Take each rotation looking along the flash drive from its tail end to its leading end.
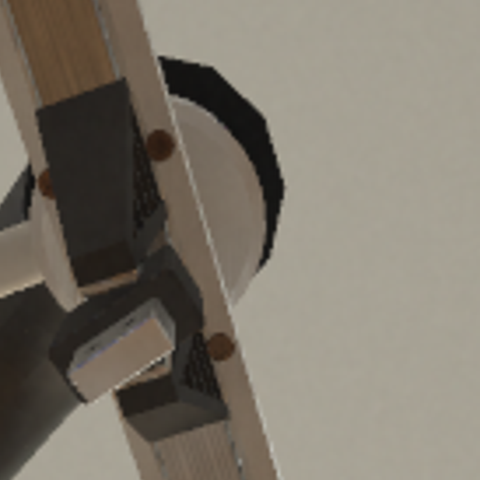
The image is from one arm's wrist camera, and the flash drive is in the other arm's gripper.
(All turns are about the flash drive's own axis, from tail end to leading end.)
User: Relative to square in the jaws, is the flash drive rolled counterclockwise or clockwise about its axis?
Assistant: clockwise
